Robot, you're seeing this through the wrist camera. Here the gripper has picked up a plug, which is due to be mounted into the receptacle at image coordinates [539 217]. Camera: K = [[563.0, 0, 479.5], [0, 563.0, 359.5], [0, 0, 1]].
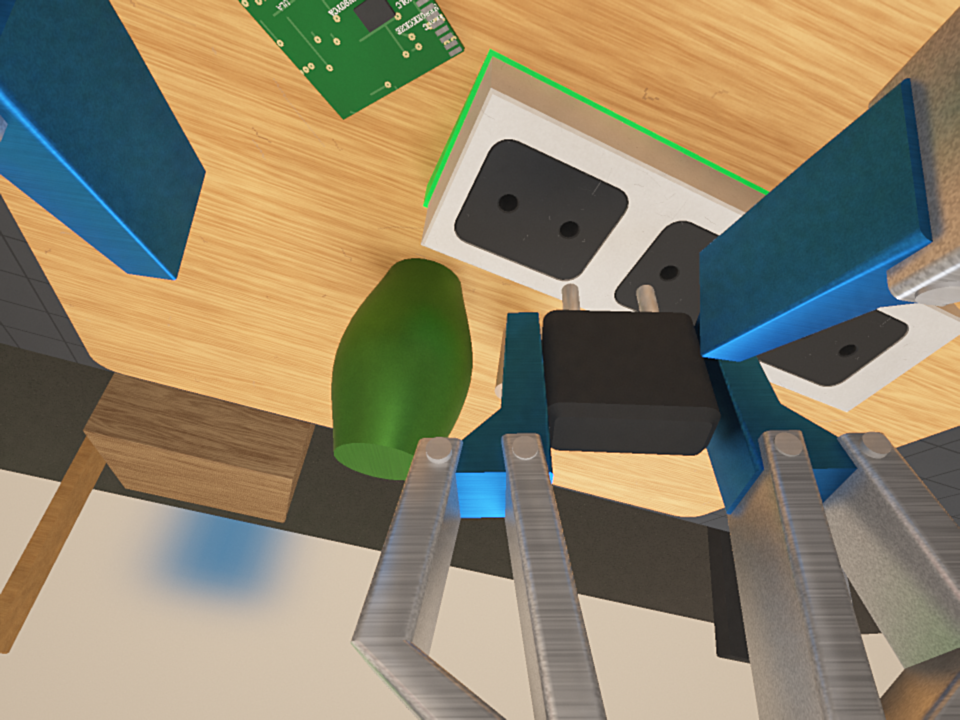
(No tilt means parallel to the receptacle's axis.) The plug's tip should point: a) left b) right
a

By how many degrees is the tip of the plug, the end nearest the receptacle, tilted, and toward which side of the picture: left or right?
2° to the right

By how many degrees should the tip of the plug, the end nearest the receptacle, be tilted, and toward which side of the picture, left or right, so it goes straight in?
2° to the left

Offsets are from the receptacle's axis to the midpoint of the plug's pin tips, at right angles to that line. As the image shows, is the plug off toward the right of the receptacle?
Yes

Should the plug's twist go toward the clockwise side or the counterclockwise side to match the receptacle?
clockwise

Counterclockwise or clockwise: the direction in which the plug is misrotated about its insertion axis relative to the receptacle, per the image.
counterclockwise

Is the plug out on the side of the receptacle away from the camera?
Yes
